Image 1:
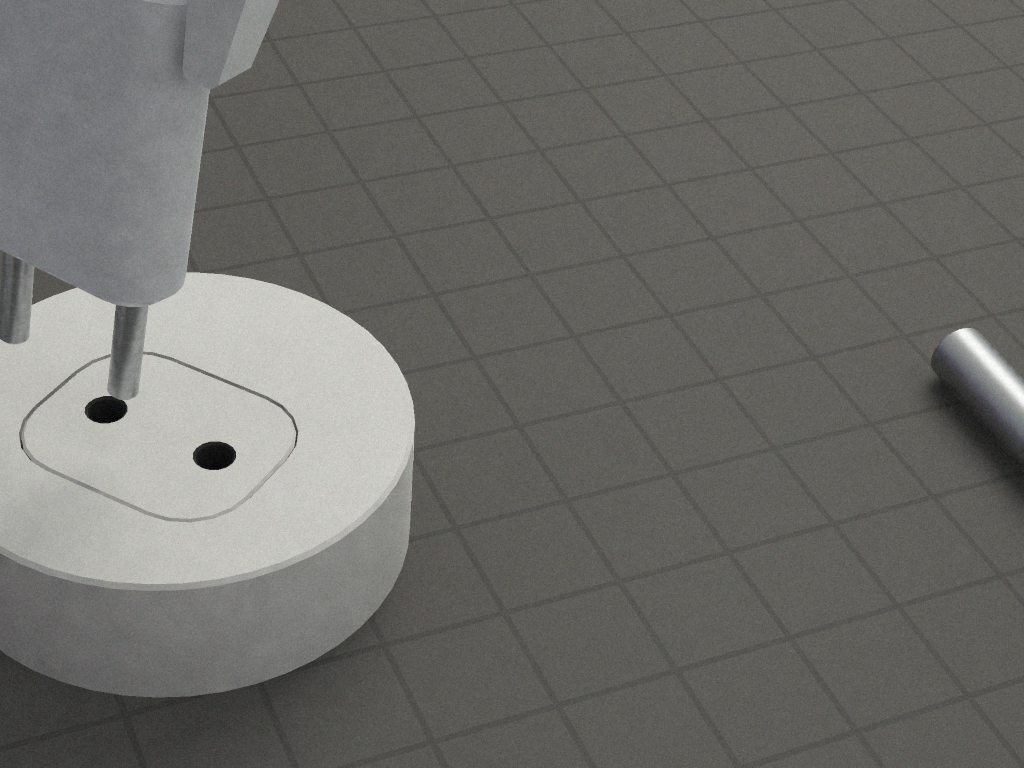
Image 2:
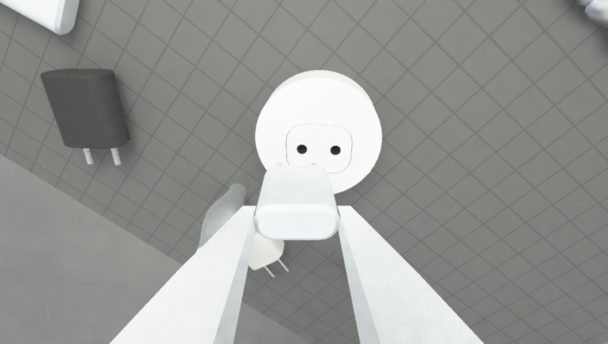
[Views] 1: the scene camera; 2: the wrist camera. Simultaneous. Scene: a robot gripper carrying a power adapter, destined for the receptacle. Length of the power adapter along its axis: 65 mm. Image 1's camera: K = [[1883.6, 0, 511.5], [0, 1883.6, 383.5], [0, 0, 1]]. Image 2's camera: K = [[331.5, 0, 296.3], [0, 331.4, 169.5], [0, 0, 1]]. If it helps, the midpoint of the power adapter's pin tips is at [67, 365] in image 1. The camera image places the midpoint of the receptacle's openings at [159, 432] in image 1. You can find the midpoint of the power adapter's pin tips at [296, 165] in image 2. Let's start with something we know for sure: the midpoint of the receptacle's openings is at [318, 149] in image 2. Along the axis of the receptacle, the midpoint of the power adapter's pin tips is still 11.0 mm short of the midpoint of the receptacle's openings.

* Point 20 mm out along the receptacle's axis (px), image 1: [152, 323]
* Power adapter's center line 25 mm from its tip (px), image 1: [80, 214]
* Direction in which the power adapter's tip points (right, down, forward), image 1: [-0.20, 0.80, 0.57]
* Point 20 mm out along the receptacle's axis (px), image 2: [317, 165]
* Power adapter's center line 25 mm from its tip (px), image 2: [296, 183]
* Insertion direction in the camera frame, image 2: [0.09, -0.46, 0.88]
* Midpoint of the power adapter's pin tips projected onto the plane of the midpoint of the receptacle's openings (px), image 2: [298, 157]
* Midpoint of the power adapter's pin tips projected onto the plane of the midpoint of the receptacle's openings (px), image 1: [73, 423]

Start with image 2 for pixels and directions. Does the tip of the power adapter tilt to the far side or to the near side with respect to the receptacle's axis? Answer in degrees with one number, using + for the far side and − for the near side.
7.7

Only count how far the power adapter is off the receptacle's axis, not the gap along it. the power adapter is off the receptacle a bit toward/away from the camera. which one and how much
away, 6.3 mm

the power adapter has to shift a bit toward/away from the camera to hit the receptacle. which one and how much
toward, 6.3 mm

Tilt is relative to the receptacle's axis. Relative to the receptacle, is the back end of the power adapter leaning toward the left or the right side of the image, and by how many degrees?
Toward the right side, 4.2 degrees

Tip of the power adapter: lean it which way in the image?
Right

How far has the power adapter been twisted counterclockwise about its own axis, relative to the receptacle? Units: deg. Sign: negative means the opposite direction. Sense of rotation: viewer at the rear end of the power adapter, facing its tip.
0.0
